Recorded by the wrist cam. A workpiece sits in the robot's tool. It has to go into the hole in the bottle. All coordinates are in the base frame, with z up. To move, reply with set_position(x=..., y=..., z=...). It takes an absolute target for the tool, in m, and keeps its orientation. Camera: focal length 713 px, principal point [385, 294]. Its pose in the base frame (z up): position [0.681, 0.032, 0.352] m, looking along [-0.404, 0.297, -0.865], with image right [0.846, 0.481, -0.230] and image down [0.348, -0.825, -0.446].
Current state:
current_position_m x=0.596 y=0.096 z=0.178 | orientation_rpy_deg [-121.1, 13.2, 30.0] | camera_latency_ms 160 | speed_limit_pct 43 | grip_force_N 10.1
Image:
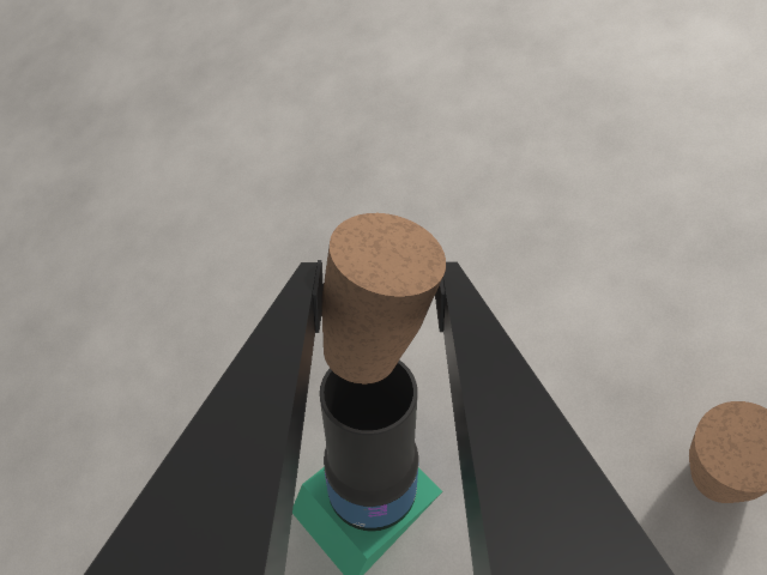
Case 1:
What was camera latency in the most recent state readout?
160 ms
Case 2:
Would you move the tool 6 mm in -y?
set_position(x=0.596, y=0.090, z=0.178)
